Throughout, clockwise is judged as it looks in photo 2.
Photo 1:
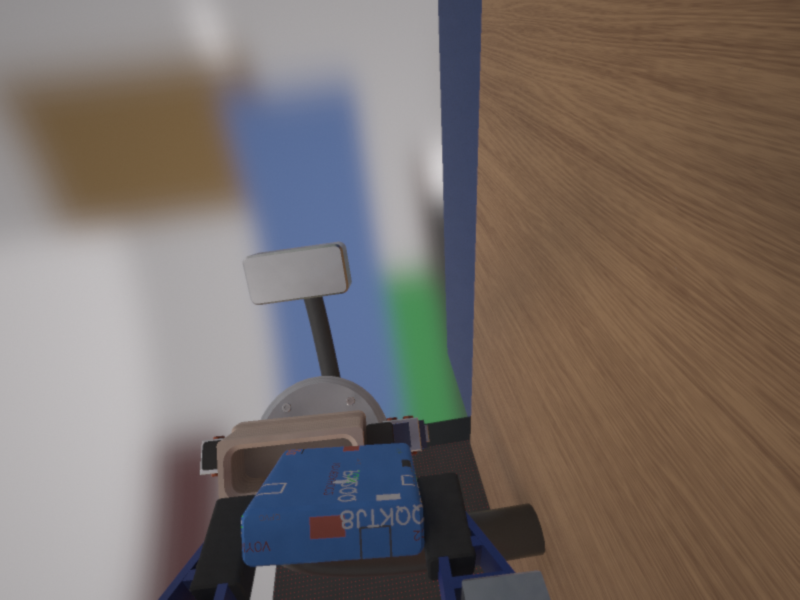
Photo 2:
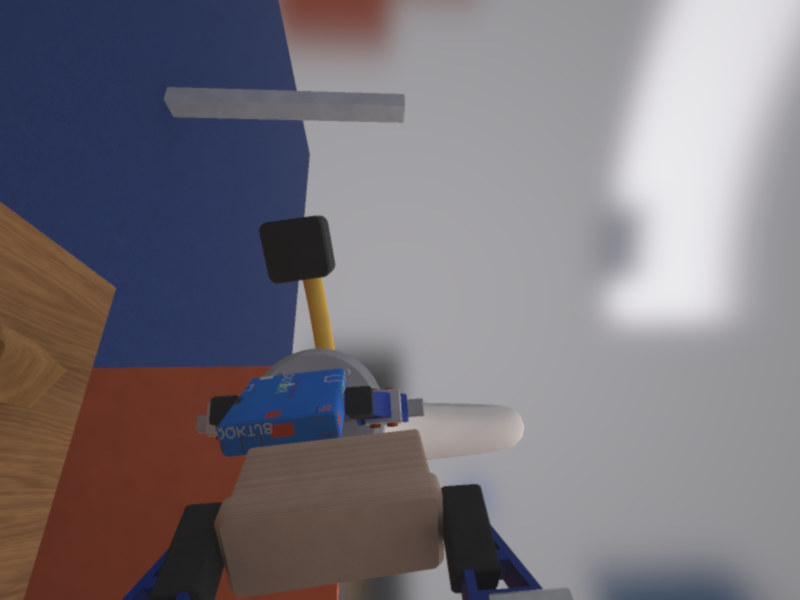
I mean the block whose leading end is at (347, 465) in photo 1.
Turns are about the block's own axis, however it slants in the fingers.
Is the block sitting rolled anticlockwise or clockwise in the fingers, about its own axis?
Anticlockwise
